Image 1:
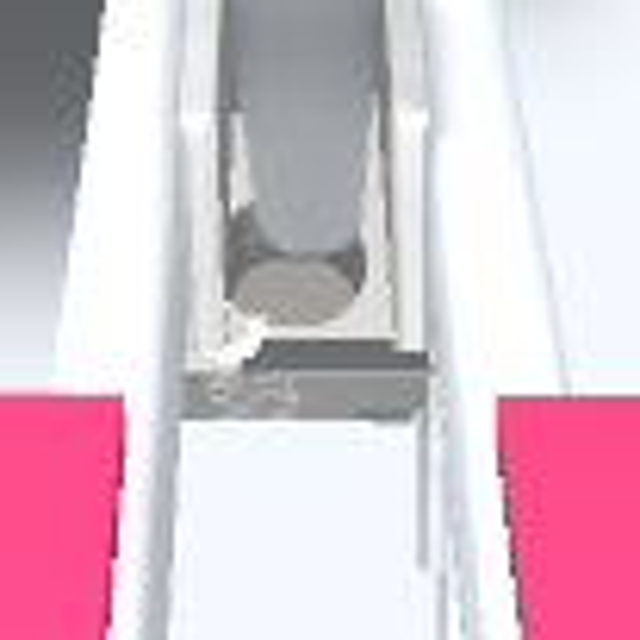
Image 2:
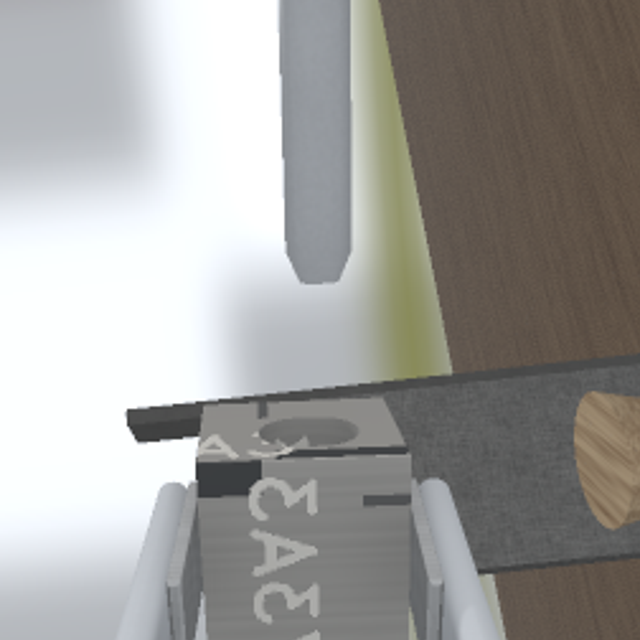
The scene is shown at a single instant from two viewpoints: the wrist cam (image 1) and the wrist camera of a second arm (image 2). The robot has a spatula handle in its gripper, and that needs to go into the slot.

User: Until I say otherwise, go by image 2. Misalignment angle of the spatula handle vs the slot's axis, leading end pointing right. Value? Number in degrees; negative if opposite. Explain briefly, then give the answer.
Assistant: Leading end at (319, 281)
30 mm back along its center line: (314, 31)
If it were straight, that would be at (314, 31)
The difference has a component of 0.0 px right
At about 8.45 px/mm, that's 0.0 / 8.45 = 0.0 mm
Its rear end leans asin(0.0 / 30) = 0° that way
Answer: 0
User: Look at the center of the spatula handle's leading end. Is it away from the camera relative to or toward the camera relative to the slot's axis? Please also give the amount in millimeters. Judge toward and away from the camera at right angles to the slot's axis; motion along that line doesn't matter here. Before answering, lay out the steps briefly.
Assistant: Leading end at (319, 281), slot at (309, 431)
Gap along the axis ≈ 20.6 mm
Pushed straight in, it lands at (322, 431)
Its miss has a component of 0.1 px toward the camera
Scale that way ≈ 2.57 px/mm
Offset = 0.1 / 2.57 = 0.0 mm
Answer: 0.0 mm
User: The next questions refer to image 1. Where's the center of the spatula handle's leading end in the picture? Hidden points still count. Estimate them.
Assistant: (309, 222)
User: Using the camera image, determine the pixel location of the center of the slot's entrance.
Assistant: (290, 261)
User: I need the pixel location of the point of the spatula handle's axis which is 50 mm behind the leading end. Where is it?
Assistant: (304, 75)
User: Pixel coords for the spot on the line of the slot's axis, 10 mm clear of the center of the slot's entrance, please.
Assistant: (289, 242)
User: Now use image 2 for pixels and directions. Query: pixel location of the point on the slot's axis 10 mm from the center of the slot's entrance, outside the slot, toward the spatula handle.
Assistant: (307, 360)
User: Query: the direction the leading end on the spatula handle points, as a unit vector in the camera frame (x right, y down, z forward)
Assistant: [0.05, 0.96, 0.29]
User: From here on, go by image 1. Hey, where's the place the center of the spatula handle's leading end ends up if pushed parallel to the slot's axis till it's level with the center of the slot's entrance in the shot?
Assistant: (310, 262)
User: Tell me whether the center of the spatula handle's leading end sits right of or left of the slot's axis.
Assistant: Right
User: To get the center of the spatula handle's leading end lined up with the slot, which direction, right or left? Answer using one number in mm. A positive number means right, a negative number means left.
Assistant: -1.8
